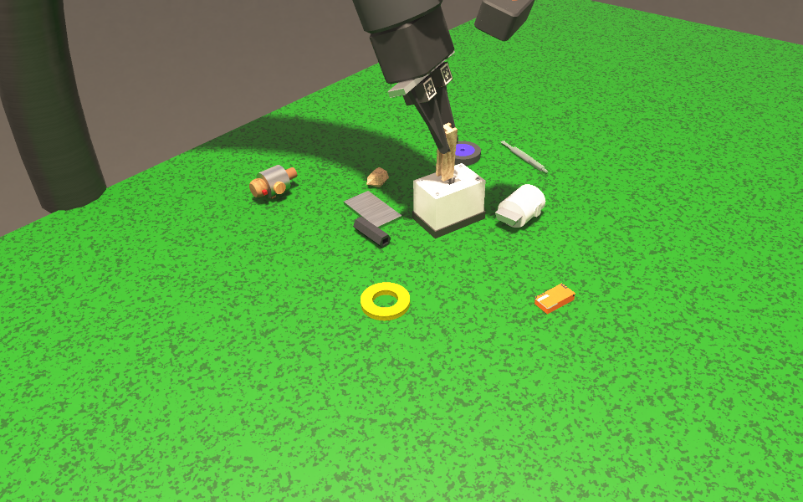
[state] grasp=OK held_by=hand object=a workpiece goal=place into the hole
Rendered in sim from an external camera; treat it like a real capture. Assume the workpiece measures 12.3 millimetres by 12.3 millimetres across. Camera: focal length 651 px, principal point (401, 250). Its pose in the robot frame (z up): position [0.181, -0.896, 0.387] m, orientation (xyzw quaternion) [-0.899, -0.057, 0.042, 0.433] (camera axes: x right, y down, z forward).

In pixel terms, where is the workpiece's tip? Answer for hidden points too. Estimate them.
(444, 176)
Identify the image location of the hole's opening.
(451, 179)
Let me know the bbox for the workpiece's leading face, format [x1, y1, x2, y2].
[437, 171, 452, 181]
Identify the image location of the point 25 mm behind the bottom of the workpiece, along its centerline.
(446, 156)
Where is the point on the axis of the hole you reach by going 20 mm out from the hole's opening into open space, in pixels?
(451, 161)
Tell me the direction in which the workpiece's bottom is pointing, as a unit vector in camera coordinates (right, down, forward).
[-0.01, 0.68, 0.73]
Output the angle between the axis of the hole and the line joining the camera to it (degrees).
58
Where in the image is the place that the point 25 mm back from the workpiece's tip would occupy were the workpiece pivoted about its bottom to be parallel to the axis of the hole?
(444, 153)
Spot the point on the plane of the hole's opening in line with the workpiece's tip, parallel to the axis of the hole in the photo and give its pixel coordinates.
(444, 179)
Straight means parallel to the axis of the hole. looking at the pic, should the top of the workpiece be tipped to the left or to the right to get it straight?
left
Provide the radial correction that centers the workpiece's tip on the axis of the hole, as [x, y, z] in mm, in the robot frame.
[6.5, 1.7, 0.0]
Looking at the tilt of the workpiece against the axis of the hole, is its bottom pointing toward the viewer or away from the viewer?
away
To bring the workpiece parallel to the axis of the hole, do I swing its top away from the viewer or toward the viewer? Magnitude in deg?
8° away
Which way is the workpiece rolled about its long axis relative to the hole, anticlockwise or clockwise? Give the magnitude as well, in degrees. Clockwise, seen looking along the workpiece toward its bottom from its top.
Unclear from this view: probably between 3° clockwise and 32° anticlockwise. I'd look again from closer, or from another side.
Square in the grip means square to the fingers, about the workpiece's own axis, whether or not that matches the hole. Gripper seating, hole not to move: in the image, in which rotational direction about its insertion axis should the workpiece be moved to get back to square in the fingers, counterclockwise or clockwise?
Counterclockwise
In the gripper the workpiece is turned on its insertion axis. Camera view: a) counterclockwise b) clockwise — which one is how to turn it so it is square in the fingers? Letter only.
a
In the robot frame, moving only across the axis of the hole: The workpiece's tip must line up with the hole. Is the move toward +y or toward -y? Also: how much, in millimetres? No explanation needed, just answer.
2 mm +y
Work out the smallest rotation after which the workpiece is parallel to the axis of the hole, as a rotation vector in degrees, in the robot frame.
[-8, -3, 0]
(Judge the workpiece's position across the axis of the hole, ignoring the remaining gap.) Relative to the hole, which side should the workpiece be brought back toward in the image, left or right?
Right
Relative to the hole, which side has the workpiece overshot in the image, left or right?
Left
